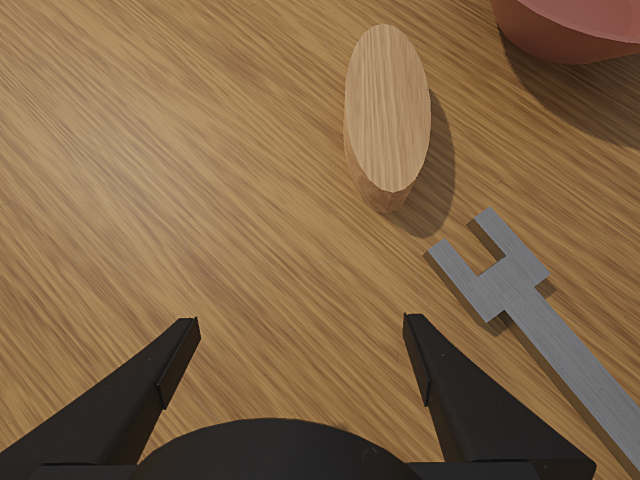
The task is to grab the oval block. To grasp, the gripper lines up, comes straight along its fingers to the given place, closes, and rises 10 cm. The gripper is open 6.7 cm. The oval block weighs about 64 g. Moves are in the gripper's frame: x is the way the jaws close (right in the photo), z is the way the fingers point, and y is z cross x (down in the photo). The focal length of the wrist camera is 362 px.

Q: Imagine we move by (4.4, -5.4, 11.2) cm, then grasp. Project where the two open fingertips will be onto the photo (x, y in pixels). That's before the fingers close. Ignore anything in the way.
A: (327, 123) and (448, 119)

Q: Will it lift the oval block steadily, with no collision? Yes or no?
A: Yes
